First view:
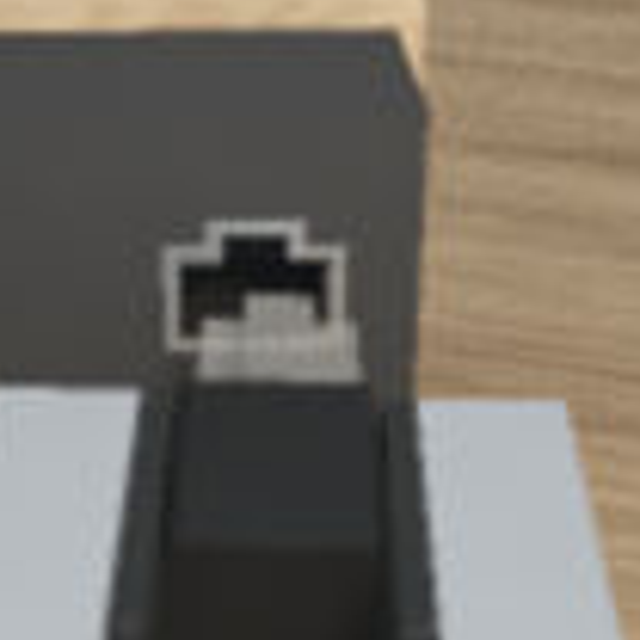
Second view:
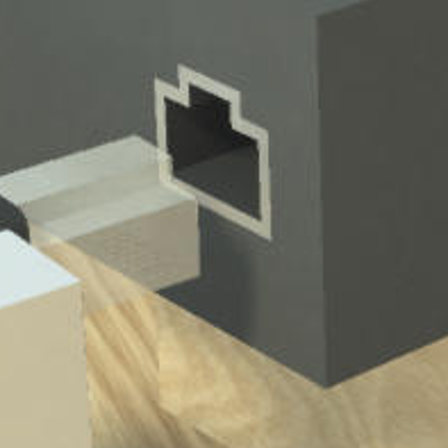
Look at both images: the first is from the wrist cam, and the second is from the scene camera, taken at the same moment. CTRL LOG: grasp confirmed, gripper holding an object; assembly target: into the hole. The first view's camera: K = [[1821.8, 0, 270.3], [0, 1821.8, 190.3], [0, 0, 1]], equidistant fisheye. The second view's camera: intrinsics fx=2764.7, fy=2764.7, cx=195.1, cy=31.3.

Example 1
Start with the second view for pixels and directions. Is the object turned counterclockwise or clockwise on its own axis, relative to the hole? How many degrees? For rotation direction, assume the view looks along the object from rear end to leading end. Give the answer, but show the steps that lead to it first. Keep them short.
Across its leading end, its midline runs from (156, 157) to (161, 260)
Matched to the hole, that would run from (156, 157) to (161, 260)
So it's rolled about 0°
Answer: 0 deg
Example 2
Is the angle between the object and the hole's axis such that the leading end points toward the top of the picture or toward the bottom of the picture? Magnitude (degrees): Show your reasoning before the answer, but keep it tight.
Leading end at (159, 209)
10 mm back along its center line: (48, 245)
If it were straight, that would be at (53, 248)
The difference has a component of 4.6 px toward the top of the picture
At about 13.26 px/mm, that's 4.6 / 13.26 = 0.3 mm
Its rear end leans asin(0.3 / 10) = 2° that way, so its leading end points toward the bottom of the picture
Answer: down, 2 deg
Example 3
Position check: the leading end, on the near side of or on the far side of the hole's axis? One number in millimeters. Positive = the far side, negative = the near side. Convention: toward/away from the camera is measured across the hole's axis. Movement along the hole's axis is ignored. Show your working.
The second view: leading end at (159, 209), hole at (212, 157)
The first view: leading end at (279, 358), hole at (254, 298)
Let g be the gap along the axis, d the offset away from the second view's camera, and s the offset downward in the second view
s ≈ 2.3 mm
In the second view it looks 5.2 mm out along the axis: 0.83 g + 0.55 d = 5.2
In the first view it looks 1.3 mm across the axis (right is positive): -0.92 d + 0.4 s = 1.3
Solving: g = 6.5 mm, d = -0.4 mm
Answer: -0.4
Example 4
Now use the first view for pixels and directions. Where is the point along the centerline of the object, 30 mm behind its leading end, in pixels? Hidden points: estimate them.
(273, 592)
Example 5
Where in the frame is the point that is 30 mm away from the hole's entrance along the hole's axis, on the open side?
(279, 509)
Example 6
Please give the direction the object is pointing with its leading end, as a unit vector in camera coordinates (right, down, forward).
[0.02, -0.41, 0.91]
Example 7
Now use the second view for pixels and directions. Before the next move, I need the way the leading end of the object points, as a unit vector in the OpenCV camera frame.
[0.83, -0.24, 0.50]
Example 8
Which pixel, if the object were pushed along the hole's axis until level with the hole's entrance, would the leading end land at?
(225, 184)
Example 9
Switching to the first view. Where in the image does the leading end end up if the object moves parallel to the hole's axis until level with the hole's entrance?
(273, 318)
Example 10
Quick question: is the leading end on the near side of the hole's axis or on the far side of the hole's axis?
far side
